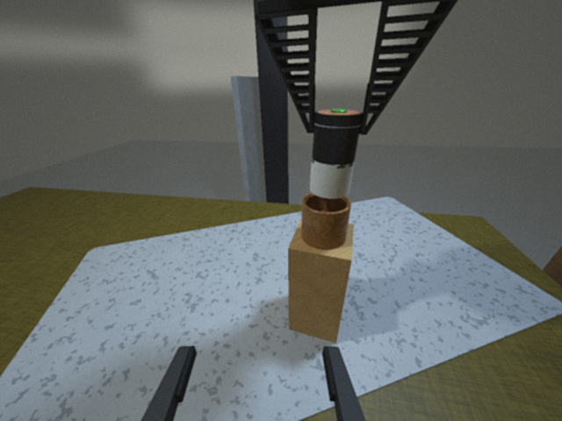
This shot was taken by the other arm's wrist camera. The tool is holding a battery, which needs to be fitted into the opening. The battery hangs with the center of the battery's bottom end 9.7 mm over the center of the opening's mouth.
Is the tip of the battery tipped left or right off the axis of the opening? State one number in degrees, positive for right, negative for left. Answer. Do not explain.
-1
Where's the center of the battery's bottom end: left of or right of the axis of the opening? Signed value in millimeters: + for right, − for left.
1.5
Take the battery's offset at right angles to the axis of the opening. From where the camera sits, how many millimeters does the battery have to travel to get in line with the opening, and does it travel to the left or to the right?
1.5 mm, to the left
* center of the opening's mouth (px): x=326, y=201
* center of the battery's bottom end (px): x=329, y=190
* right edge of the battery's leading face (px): x=349, y=191
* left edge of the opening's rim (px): x=306, y=199
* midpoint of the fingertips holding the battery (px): x=336, y=132
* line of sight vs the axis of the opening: 62°
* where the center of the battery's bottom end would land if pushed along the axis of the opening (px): x=328, y=200
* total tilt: 1°
